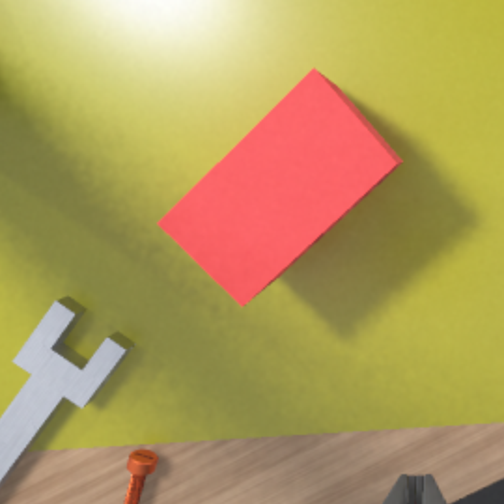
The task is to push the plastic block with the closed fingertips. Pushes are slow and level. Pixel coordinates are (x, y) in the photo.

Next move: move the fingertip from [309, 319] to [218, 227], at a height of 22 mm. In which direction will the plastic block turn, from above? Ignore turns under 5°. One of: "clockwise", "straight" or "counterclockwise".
clockwise
